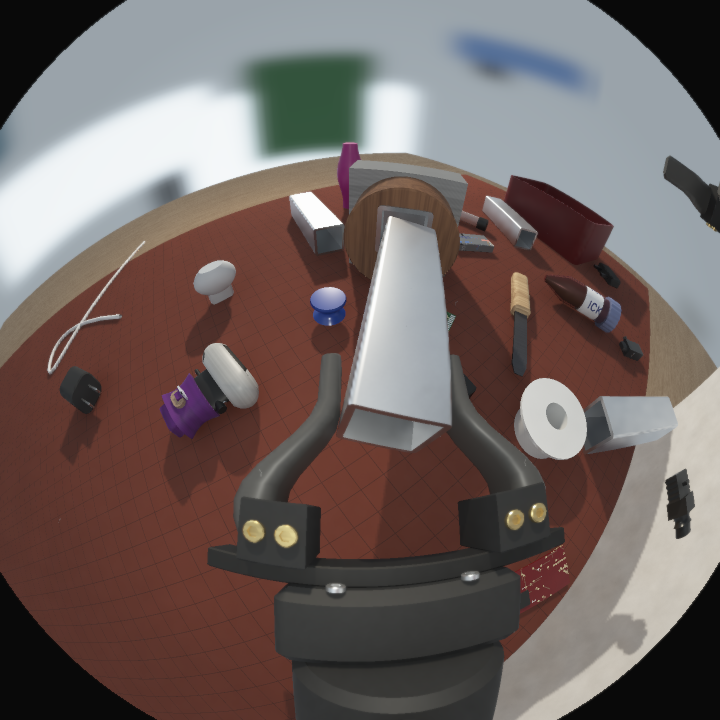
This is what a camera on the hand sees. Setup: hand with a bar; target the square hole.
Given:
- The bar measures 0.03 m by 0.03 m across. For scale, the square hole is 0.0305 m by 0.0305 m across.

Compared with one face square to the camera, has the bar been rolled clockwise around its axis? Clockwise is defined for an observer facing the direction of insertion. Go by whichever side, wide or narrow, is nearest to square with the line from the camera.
yes
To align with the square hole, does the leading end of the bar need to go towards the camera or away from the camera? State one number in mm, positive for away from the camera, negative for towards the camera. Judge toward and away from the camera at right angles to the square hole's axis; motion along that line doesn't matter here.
2
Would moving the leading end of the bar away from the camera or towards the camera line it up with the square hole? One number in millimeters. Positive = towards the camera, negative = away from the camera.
-2
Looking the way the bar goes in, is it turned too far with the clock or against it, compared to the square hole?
With it
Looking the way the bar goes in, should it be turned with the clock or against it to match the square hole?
Against it
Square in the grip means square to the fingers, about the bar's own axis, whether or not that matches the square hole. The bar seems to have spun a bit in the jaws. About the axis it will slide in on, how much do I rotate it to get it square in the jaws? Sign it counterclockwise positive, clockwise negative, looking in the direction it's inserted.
10°
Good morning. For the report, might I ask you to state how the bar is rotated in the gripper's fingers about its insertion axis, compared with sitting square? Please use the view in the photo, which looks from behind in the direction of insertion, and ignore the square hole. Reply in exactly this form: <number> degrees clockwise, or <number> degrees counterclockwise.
10 degrees clockwise
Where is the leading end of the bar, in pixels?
(405, 243)
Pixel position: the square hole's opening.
(403, 233)
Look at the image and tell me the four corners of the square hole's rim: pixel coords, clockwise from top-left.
(382, 210), (428, 216), (421, 255), (379, 249)
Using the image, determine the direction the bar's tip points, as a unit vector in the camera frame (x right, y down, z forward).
[0.17, -0.77, 0.61]
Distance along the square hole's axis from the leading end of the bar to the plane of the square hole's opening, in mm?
19 mm
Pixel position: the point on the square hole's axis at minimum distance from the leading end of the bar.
(402, 245)
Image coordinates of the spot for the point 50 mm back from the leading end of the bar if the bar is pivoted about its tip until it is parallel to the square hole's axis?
(402, 291)
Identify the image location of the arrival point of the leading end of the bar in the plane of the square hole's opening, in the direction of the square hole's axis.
(406, 230)
